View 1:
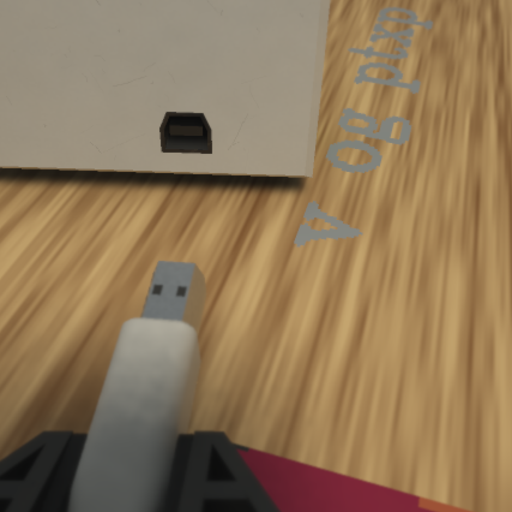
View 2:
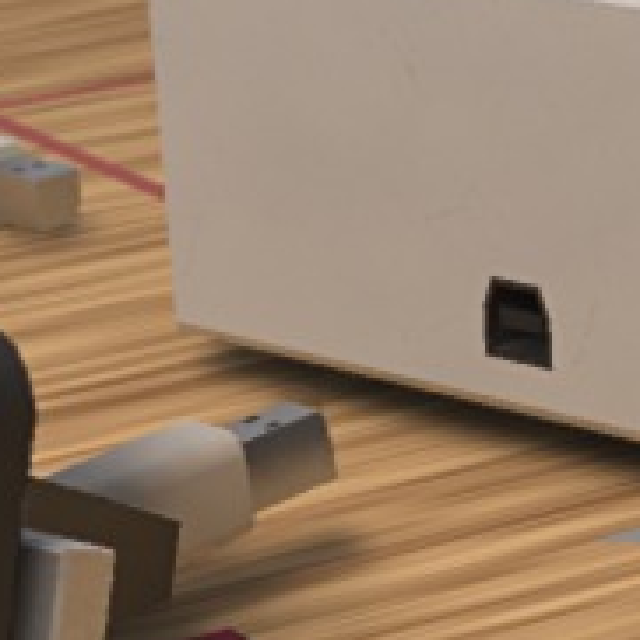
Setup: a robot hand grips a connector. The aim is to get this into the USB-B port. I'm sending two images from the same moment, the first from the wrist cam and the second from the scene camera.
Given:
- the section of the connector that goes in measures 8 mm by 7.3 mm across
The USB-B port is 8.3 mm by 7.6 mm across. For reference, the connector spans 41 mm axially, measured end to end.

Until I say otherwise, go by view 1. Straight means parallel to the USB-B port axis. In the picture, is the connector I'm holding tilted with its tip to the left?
No
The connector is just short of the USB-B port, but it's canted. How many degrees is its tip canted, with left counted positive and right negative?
-4°
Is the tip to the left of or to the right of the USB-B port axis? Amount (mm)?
3 mm right
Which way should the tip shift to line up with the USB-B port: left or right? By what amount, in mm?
3 mm left
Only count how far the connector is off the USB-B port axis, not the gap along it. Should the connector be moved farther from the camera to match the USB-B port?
No
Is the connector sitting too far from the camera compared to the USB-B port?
Yes
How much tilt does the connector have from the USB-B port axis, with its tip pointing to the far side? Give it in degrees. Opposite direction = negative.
-5
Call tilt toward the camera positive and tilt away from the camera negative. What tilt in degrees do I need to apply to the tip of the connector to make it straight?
-5°
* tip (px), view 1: [179, 276]
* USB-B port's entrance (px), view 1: [185, 133]
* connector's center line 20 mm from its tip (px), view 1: [150, 393]
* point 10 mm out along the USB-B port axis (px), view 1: [180, 163]
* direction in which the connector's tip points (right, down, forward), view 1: [0.09, -0.69, 0.72]
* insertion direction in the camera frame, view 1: [0.00, -0.64, 0.77]
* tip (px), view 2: [309, 438]
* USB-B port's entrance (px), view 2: [516, 322]
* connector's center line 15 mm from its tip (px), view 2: [197, 485]
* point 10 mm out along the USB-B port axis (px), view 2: [454, 344]
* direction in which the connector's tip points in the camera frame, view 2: [0.71, -0.39, 0.59]
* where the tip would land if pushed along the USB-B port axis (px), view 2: [535, 354]
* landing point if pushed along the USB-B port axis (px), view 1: [199, 147]
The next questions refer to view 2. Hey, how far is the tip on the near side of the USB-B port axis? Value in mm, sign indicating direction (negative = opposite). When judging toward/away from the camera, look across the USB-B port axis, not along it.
1
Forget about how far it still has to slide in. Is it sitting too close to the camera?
Yes
